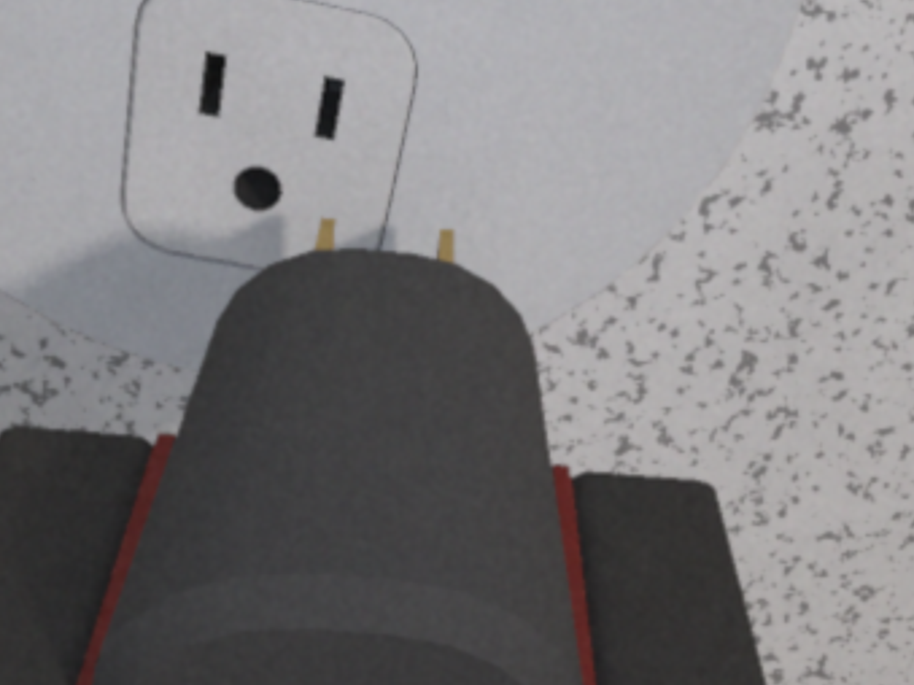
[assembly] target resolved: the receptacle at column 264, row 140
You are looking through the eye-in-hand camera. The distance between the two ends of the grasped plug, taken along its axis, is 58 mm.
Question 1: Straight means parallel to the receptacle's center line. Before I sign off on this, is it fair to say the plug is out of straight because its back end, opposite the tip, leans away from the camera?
Yes
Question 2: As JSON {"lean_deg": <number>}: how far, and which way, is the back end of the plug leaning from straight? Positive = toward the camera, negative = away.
{"lean_deg": -3}
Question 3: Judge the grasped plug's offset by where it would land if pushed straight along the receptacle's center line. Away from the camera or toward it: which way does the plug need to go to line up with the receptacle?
toward
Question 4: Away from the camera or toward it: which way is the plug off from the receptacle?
away
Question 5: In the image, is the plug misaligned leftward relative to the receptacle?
No
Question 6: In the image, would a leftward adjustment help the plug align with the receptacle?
Yes
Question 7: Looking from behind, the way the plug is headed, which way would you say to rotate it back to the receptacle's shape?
Clockwise.
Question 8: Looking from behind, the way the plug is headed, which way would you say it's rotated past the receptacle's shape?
Counterclockwise.
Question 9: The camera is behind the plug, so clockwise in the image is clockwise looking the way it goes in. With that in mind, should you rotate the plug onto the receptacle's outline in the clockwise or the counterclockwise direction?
Rotate it in the clockwise direction.
